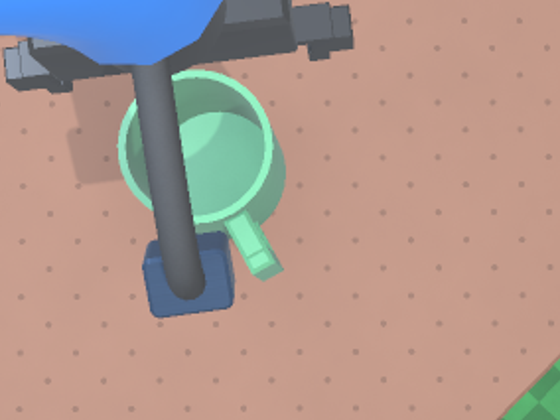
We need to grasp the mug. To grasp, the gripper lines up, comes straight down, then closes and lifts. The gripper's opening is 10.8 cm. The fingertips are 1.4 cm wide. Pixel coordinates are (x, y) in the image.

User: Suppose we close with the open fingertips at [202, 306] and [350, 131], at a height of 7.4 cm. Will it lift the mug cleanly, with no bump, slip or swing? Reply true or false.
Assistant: true
